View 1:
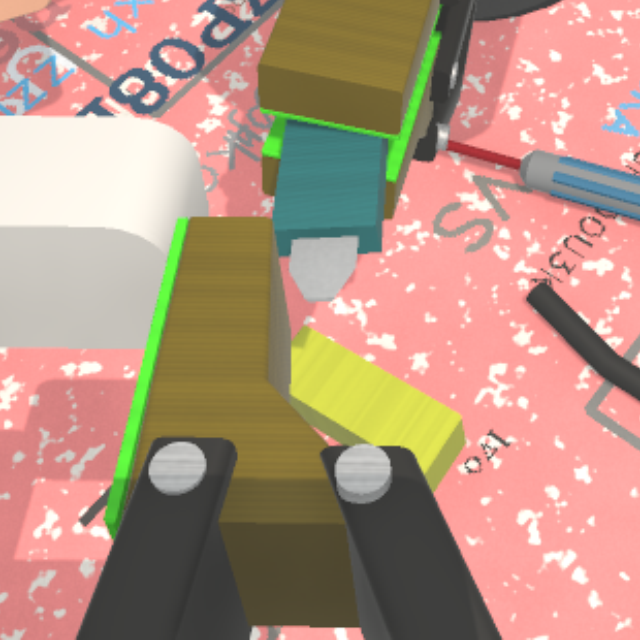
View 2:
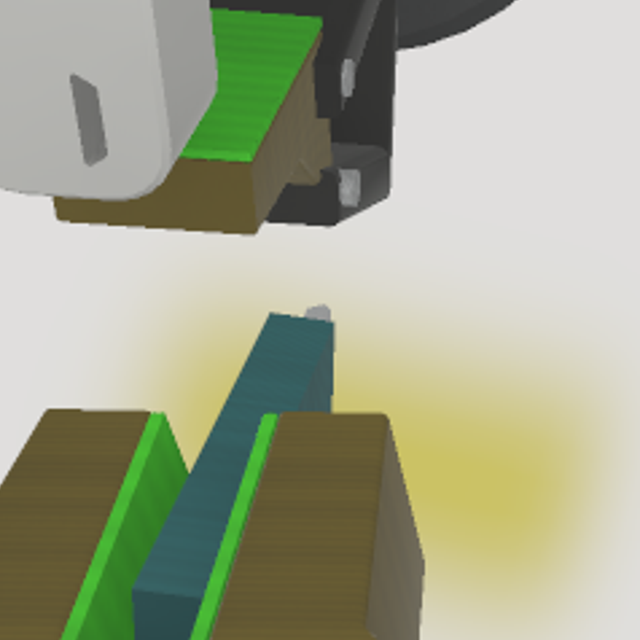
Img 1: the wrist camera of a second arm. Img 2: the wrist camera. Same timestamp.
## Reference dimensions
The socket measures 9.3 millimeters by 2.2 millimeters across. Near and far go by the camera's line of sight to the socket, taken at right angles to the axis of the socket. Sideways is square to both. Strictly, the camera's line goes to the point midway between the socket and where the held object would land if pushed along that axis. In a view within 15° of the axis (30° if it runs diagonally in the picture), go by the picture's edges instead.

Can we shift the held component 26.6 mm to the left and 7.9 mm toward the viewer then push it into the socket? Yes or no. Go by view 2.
No. Turn the held component 5° anticlockwise, as seen from its rear end. Then make that move, and slide it straight in.
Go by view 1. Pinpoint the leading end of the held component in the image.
(320, 299)
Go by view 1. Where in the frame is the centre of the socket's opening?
(134, 198)
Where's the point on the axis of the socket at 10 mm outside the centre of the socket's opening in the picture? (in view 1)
(152, 136)
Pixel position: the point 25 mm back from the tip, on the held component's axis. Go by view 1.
(335, 155)
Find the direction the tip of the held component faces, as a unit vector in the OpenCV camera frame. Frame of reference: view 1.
[0.00, 0.73, -0.68]
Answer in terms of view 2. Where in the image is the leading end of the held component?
(326, 321)
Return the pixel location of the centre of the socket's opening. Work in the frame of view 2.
(89, 121)
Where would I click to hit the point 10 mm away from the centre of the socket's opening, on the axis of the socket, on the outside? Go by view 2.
(49, 177)
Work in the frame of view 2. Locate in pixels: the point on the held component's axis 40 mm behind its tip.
(194, 620)
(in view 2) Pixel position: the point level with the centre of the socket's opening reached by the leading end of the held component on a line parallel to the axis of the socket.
(329, 314)
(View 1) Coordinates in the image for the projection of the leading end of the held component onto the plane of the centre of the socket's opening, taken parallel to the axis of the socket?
(319, 307)
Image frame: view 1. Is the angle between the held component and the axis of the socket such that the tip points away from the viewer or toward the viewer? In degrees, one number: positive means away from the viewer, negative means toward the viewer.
2
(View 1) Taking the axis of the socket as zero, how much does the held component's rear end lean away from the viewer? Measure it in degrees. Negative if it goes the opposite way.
-2
